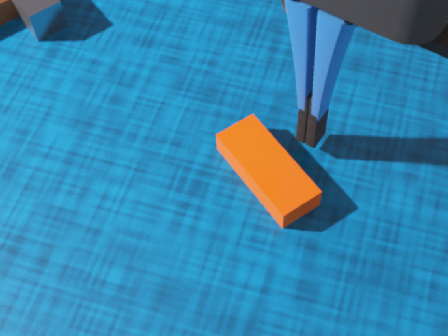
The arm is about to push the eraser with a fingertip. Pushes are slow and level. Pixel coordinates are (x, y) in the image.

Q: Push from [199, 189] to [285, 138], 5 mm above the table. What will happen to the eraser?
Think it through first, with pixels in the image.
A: In the image, it goes mostly right.
The center of mass is at [267, 169].
The push's line passes above the center of mass.
Pushing right, above the center of mass, turns it clockwise.
Answer: It slides, and turns clockwise by about 60° (seen from above).
